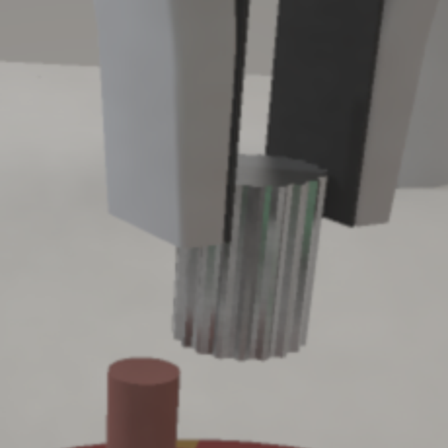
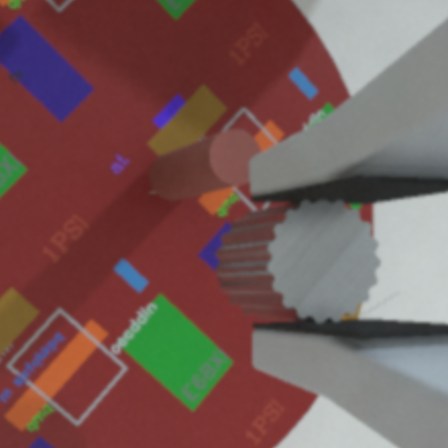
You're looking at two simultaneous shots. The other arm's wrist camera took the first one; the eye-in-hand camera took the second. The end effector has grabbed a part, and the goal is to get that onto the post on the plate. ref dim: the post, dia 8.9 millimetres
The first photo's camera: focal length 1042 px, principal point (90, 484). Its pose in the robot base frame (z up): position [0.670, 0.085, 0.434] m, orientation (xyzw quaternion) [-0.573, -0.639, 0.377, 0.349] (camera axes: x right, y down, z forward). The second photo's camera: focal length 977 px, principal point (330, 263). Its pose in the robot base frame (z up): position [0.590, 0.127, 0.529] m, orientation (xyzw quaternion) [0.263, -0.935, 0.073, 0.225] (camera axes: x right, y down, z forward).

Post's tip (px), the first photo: (144, 370)
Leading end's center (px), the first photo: (238, 335)
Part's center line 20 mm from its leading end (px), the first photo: (252, 180)
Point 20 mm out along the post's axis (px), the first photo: (150, 204)
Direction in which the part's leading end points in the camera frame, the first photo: [-0.01, 0.87, 0.49]
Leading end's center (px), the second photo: (266, 264)
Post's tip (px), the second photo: (236, 157)
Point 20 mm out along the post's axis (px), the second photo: (289, 140)
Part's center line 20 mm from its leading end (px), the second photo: (321, 260)
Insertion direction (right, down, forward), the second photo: [-0.46, 0.02, 0.89]
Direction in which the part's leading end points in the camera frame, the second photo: [-0.44, 0.03, 0.90]
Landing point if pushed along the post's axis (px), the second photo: (266, 264)
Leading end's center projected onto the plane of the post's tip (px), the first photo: (238, 337)
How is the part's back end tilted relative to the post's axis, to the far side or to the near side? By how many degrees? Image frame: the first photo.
Near side, 1°
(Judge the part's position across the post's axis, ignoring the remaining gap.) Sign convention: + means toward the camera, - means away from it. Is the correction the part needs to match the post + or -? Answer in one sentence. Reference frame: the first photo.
The correction is +.
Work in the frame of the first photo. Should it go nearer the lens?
Yes
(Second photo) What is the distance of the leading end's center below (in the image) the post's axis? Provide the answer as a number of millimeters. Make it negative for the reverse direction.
17.5
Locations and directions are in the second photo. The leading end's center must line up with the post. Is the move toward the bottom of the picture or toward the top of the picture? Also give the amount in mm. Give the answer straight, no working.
Up, 17.5 mm
